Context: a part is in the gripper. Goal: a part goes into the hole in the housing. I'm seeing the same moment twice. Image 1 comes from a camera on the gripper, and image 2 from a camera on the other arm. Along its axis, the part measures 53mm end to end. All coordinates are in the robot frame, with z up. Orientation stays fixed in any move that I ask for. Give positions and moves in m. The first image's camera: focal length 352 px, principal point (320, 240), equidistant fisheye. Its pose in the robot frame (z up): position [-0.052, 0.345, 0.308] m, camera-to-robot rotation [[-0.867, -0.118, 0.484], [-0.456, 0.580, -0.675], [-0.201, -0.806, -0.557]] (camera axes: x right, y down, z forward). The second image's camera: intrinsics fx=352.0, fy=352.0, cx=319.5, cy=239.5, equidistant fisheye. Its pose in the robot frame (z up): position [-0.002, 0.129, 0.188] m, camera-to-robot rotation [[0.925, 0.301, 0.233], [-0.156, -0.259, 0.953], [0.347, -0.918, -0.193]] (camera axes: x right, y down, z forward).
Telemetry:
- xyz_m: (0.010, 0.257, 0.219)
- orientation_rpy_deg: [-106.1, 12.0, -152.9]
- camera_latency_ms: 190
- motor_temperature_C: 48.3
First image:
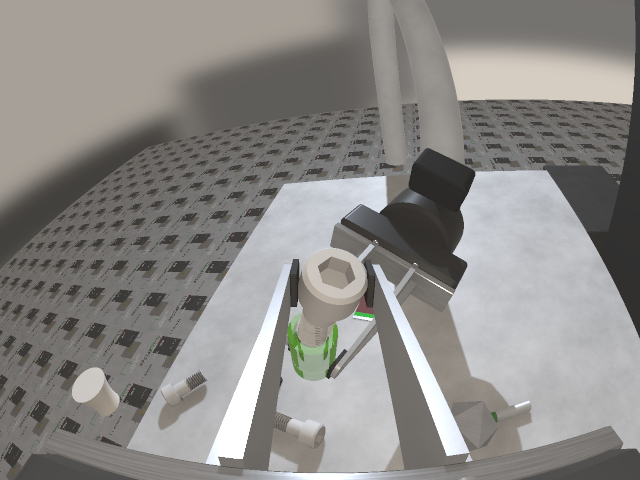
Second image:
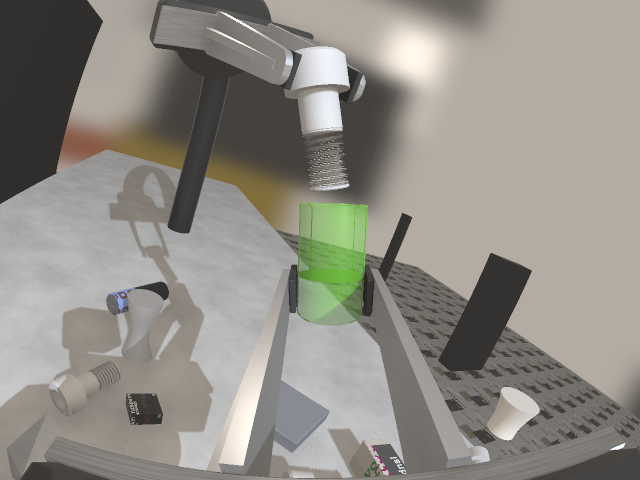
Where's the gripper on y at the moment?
0.257
